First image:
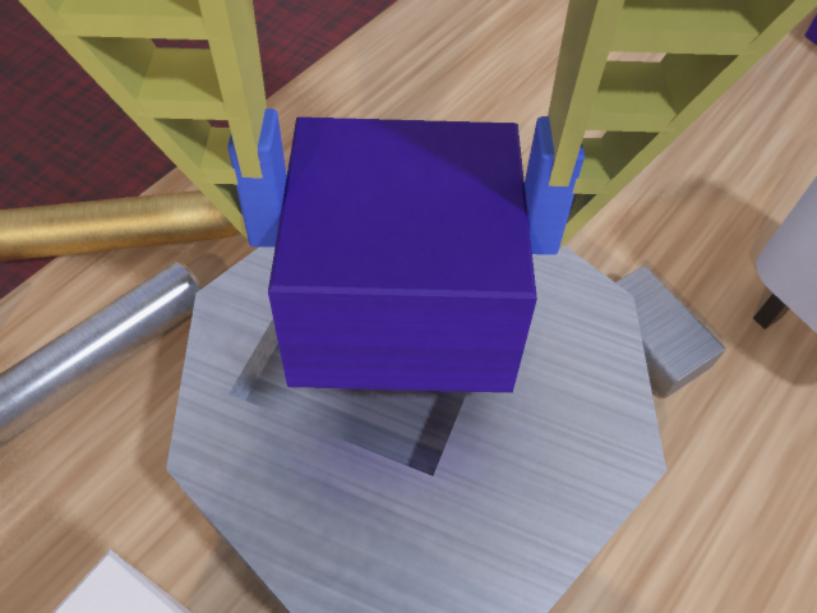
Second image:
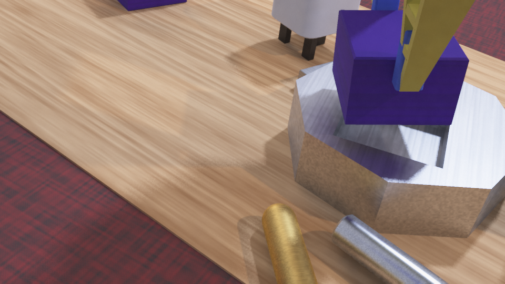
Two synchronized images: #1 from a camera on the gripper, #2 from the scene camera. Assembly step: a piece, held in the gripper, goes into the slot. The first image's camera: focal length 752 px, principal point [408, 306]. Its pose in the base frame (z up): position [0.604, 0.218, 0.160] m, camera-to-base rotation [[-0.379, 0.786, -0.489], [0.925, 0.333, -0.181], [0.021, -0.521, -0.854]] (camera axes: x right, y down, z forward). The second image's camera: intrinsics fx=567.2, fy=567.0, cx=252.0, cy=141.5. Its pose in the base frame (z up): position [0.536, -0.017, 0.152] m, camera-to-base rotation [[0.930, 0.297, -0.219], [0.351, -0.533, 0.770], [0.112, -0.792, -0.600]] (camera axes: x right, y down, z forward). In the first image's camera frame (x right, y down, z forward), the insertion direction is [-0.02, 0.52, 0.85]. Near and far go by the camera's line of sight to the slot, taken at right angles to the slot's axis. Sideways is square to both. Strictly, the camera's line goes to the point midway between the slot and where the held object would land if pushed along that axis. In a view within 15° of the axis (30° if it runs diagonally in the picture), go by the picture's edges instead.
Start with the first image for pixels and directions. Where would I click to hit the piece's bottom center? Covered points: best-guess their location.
[402, 302]
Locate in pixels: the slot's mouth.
[373, 342]
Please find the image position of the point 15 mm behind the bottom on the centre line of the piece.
[403, 252]
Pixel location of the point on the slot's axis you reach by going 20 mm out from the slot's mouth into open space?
[371, 289]
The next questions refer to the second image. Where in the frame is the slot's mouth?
[395, 123]
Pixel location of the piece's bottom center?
[387, 97]
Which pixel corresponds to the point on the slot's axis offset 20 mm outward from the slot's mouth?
[409, 81]
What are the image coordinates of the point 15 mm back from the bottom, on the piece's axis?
[393, 64]
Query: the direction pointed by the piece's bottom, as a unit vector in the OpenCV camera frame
[-0.01, 0.80, 0.60]
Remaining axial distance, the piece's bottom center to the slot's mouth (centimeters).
0.8 cm
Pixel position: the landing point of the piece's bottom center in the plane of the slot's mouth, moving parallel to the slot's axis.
[382, 114]
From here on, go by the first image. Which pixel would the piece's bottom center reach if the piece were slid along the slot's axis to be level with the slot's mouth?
[401, 324]
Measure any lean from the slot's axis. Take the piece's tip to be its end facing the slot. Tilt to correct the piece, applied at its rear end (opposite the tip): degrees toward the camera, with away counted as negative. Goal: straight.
6°
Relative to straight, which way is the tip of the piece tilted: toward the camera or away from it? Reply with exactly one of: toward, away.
toward
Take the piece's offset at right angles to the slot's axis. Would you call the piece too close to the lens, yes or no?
No
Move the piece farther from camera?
No
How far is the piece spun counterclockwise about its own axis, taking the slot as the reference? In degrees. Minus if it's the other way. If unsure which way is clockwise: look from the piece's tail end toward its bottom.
21
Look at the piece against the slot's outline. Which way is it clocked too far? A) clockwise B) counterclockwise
B
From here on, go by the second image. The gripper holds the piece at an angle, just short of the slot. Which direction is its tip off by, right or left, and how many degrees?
Right, 5 degrees
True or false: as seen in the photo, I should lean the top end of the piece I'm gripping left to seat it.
False
